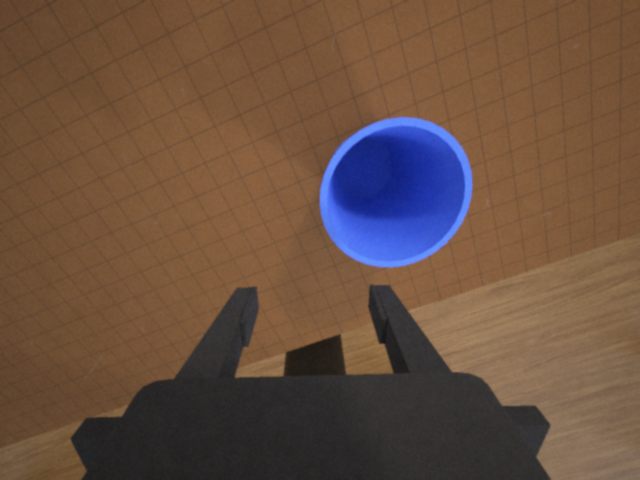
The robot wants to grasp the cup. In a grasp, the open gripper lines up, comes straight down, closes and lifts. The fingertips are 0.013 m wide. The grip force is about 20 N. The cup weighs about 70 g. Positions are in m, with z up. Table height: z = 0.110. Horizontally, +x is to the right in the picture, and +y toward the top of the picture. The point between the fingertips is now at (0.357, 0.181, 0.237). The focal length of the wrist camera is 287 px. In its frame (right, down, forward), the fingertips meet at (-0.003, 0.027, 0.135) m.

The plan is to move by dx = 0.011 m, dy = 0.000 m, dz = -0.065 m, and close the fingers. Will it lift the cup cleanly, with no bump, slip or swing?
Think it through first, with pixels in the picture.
Open fingertips: (291, 242) and (367, 241)
Their height above the table: 0.062 m
Way in: a finger hits the cup at (380, 266).
Answer: No
